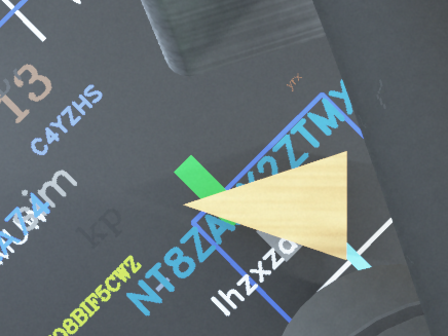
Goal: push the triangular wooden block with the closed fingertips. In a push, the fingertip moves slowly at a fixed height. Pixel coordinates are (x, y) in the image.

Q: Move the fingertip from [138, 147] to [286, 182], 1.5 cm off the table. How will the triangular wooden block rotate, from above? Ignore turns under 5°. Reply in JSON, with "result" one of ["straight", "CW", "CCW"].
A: {"result": "straight"}
